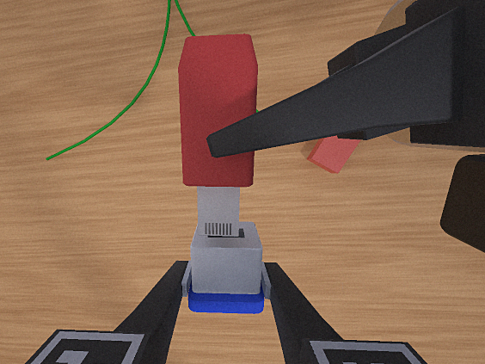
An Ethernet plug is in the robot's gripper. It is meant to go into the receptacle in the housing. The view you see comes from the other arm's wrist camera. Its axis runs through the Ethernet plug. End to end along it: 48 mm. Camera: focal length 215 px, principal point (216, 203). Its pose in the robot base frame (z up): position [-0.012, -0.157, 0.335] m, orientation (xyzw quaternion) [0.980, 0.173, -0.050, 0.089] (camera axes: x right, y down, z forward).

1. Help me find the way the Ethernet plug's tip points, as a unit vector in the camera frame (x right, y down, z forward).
[0.00, 0.97, 0.26]

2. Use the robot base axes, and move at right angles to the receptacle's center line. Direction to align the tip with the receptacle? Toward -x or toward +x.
+x

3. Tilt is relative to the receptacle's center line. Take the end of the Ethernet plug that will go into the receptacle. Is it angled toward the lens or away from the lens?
Toward the lens

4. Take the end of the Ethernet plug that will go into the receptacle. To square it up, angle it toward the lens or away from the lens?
Away from the lens

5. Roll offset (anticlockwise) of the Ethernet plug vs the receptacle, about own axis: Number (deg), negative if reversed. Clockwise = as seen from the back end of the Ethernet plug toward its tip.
-3

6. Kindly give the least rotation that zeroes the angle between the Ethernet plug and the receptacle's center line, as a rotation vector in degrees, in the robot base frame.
[2, 1, 0]

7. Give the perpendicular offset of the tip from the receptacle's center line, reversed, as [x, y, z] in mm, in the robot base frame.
[1.0, 1.5, -7.9]

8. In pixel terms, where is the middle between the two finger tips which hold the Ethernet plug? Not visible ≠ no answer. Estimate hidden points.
(212, 144)

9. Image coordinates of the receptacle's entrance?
(226, 232)

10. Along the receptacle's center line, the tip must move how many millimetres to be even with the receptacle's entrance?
4.0 mm

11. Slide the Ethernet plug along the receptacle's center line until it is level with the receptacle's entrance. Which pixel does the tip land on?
(219, 243)

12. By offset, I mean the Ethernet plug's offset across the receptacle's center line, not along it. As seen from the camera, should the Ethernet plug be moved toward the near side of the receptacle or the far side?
far

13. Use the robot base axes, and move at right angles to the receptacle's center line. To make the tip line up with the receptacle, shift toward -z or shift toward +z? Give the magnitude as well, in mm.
7.9 mm -z

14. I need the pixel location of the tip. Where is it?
(219, 231)

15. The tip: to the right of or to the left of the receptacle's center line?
left

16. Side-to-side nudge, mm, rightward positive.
2.2 mm

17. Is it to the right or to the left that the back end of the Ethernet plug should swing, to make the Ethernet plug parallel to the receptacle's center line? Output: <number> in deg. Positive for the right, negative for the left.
0

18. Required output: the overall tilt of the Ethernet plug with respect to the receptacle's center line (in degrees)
2
